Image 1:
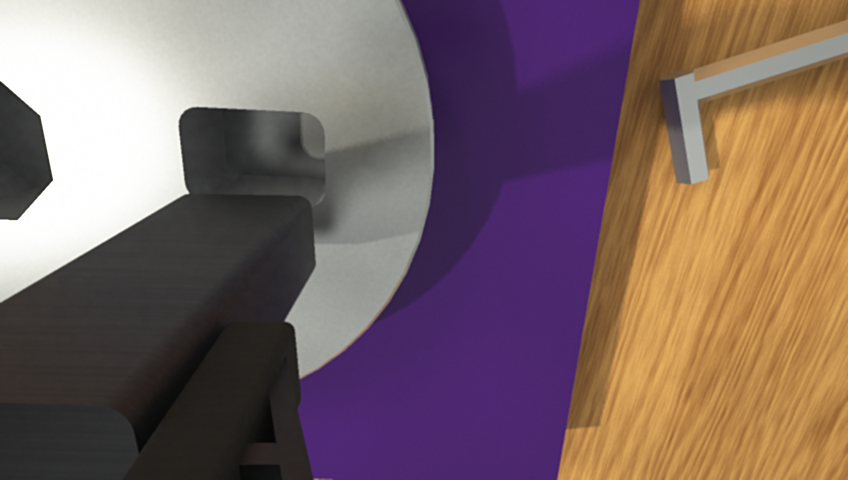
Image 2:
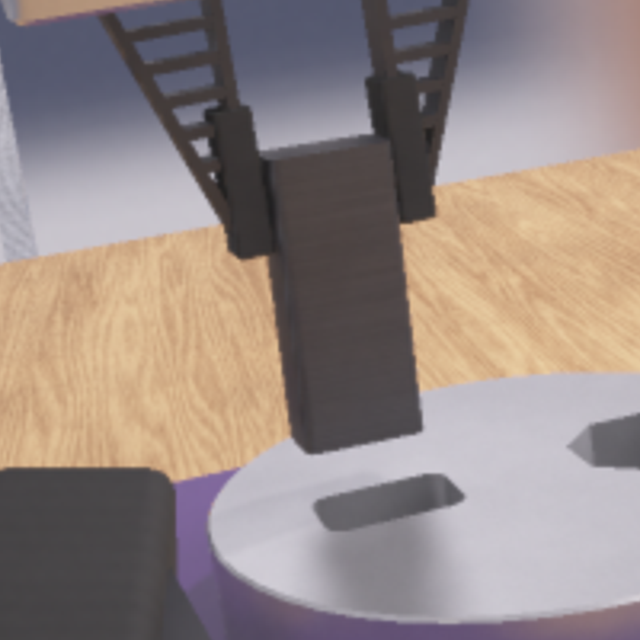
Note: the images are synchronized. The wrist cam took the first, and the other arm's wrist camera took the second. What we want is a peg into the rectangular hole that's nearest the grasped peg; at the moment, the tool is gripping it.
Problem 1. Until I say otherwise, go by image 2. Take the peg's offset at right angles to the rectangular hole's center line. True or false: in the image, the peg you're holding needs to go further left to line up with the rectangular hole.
False
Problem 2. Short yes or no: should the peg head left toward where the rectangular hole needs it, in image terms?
No
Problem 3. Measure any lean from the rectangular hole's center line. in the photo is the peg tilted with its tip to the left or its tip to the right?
left
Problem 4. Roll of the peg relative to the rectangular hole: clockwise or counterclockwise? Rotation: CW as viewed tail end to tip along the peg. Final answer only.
counterclockwise
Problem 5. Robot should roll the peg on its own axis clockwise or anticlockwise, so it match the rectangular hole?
clockwise
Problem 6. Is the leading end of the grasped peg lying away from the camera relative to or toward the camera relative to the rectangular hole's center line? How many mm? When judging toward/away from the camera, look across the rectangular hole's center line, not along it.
away, 11.6 mm
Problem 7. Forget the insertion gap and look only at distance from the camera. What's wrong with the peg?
Too far from the camera.
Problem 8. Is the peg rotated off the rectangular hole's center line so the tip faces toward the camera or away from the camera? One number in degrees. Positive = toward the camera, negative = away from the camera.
0
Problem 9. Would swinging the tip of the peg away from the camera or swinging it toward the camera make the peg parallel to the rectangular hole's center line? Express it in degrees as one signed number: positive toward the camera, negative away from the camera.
0
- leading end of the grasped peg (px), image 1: (247, 235)
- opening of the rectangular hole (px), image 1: (253, 158)
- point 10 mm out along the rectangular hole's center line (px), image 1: (236, 170)
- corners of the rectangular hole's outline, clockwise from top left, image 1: (175, 105), (324, 113), (326, 208), (186, 201)
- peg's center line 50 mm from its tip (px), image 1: (74, 405)
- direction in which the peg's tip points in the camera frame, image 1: [0.03, -0.34, 0.94]
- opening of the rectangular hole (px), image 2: (387, 501)
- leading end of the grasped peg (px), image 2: (356, 433)
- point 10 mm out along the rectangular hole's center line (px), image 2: (380, 454)
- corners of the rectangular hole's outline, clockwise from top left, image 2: (307, 501), (440, 470), (471, 501), (329, 535)
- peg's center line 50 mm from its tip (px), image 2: (326, 194)
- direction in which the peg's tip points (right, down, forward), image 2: [0.13, 0.98, 0.18]
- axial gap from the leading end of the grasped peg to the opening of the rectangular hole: 11.0 mm
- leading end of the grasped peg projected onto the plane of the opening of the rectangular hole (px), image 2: (364, 483)
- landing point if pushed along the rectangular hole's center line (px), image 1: (264, 216)
